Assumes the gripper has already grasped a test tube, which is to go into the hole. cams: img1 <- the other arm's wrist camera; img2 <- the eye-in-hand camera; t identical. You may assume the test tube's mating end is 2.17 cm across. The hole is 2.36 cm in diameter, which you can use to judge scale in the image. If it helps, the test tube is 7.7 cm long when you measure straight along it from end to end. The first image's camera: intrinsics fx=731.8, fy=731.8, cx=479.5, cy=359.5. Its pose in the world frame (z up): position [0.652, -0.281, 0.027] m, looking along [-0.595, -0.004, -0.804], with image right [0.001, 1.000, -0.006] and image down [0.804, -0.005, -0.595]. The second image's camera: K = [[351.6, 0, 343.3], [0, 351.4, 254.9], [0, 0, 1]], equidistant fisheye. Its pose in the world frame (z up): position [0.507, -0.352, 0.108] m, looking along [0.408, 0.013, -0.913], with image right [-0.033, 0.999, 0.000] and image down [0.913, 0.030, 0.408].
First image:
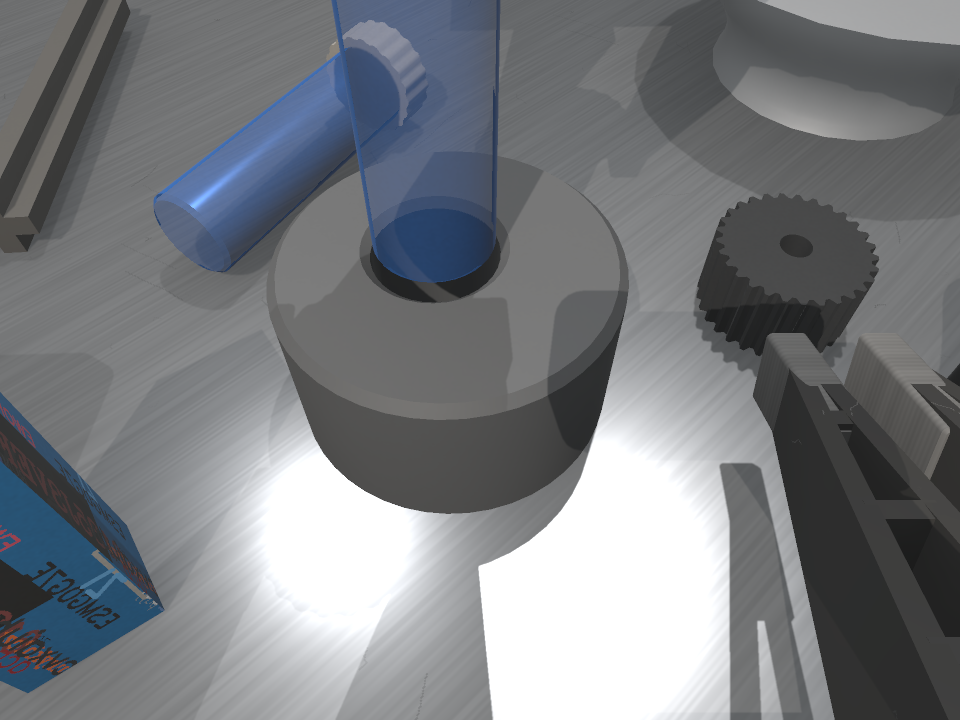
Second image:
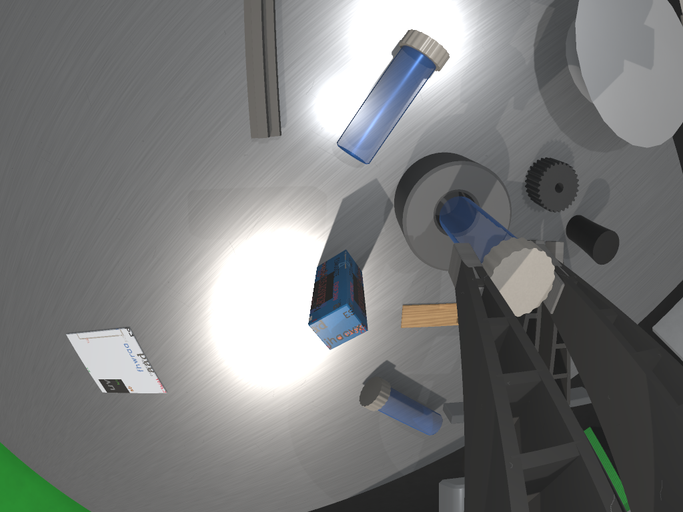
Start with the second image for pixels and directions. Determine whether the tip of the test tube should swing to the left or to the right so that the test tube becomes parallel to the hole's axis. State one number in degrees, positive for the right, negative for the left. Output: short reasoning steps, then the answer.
Tip at [458, 215]
50 mm back along its center line: [494, 253]
If it were straight, that would be at [493, 253]
The difference has a component of 0.3 px to the right
At about 2.18 px/mm, that's 0.3 / 2.18 = 0.1 mm
Its rear end leans asin(0.1 / 50) = 0° that way
Answer: 0
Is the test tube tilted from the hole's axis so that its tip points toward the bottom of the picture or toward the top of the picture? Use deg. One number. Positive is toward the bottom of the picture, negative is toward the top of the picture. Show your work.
Tip at [458, 215]
50 mm back along its center line: [494, 253]
If it were straight, that would be at [493, 253]
The difference has a component of 0.4 px toward the top of the picture
At about 2.3 px/mm, that's 0.4 / 2.3 = 0.2 mm
Its rear end leans asin(0.2 / 50) = 0° that way
Answer: 0
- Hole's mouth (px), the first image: [434, 246]
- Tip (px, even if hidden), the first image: [434, 241]
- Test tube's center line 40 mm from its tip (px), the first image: [418, 20]
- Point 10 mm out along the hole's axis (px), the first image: [431, 203]
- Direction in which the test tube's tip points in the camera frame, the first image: [0.00, 0.60, 0.80]
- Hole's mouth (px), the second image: [457, 213]
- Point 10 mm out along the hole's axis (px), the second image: [463, 219]
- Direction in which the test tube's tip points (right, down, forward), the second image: [0.00, -0.40, 0.91]
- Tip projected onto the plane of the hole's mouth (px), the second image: [457, 214]
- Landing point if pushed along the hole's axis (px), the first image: [434, 248]
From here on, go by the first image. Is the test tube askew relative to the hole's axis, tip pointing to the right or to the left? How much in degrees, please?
0°
